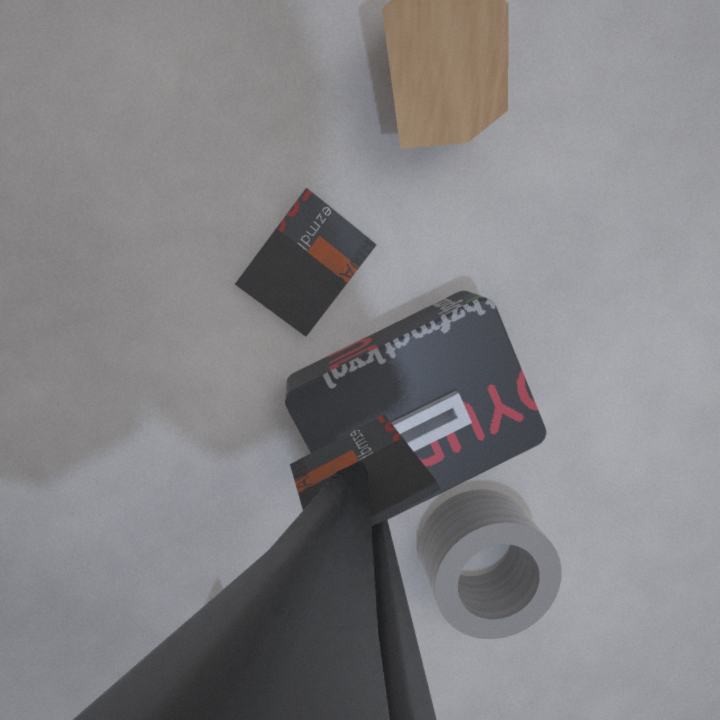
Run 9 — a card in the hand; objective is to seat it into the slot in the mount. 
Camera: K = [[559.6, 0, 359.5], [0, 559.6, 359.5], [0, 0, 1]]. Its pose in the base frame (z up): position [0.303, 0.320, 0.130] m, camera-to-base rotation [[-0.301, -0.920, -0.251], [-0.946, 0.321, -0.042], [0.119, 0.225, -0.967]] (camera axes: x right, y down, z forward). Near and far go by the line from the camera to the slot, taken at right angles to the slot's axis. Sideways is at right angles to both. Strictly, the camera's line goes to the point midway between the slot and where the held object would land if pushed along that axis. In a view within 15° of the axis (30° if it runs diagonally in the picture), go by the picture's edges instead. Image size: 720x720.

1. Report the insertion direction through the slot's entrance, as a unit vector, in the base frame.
[0.00, 0.00, -1.00]
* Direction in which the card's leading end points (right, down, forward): [-0.24, -0.27, 0.93]
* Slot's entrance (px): [412, 434]

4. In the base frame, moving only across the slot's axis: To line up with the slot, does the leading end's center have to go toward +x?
No

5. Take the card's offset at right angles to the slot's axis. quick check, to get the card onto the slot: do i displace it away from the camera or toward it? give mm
away from the camera, 12.7 mm

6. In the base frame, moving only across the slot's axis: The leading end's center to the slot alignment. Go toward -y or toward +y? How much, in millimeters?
17.9 mm -y
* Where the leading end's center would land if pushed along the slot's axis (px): [333, 417]
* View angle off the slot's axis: 24°
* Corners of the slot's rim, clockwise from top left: [366, 450], [452, 408], [457, 418], [372, 460]
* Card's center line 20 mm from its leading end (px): [361, 485]

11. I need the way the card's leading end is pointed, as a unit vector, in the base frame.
[0.09, 0.10, -0.99]

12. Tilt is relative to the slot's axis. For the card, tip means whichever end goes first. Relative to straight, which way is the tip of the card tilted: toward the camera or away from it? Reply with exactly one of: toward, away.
toward

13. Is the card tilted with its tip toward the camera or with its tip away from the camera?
It's tilted 6° with its tip toward the camera.
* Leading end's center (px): [339, 442]
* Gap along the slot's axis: 17.2 mm

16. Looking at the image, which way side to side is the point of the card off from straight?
Left

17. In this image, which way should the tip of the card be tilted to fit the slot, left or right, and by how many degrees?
Right, 6 degrees
